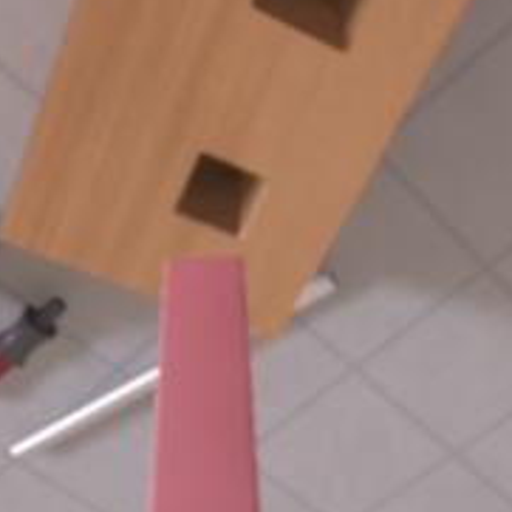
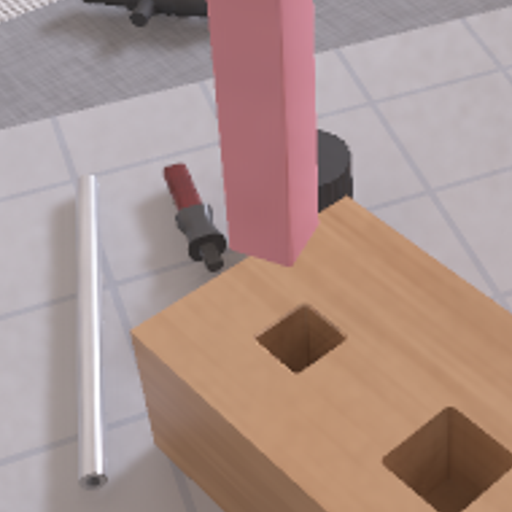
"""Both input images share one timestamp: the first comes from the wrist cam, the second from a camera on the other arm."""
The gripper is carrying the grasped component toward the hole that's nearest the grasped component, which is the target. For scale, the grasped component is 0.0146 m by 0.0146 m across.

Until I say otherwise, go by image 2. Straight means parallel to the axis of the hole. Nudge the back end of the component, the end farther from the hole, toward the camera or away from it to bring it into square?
Away from it

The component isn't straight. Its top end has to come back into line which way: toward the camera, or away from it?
away

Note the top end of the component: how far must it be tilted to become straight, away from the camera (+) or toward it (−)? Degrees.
3°

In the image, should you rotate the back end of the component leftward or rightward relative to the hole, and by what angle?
Leftward, 2°

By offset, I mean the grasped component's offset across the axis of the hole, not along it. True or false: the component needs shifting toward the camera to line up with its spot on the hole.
True

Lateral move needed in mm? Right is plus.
3.4 mm

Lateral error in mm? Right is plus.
-3.4 mm

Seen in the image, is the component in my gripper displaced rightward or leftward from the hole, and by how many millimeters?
Leftward, 3.4 mm

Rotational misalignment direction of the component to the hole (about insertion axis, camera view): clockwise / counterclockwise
counterclockwise

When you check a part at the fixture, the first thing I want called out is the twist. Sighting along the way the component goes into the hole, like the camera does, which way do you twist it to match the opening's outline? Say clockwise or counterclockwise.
clockwise
